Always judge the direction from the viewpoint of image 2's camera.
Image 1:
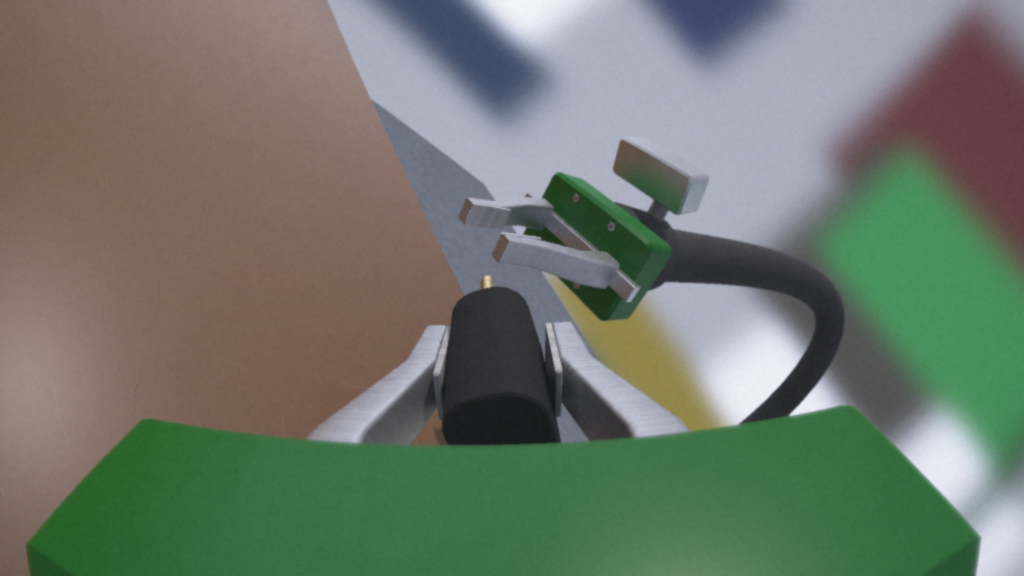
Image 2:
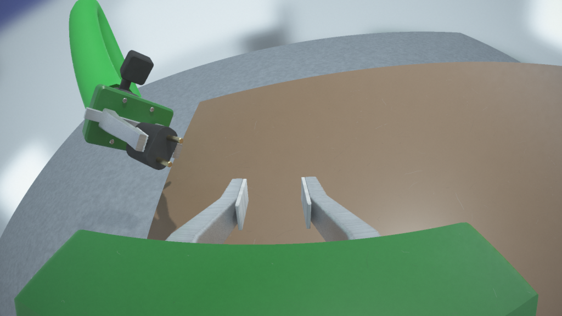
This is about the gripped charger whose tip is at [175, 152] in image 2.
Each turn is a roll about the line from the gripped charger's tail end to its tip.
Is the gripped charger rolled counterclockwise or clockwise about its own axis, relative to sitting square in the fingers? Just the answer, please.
clockwise
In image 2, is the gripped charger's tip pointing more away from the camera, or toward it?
toward
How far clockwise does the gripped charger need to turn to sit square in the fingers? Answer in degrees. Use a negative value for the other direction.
-15.0
